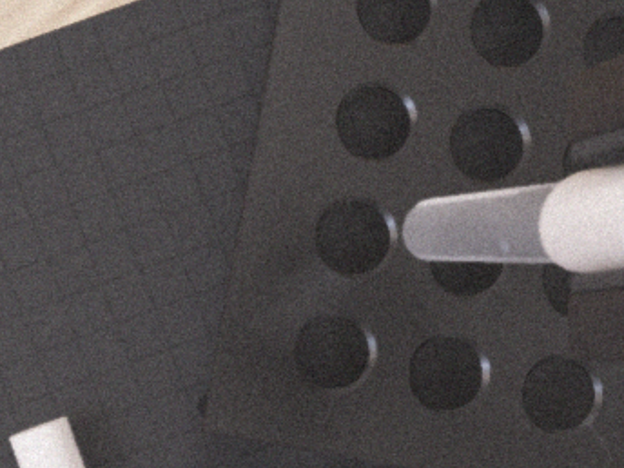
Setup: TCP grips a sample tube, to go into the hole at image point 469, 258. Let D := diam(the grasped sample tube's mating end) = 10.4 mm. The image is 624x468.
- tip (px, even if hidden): (429, 229)
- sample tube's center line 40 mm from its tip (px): (597, 221)
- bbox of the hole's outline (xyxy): [434, 222, 505, 294]
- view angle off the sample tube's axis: 28°
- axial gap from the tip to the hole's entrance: 12.4 mm
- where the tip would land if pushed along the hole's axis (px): (396, 243)
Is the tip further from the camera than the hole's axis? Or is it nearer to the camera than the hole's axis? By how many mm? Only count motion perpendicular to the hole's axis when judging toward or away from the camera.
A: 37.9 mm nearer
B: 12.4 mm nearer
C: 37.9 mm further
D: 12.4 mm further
B
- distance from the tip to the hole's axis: 14.4 mm
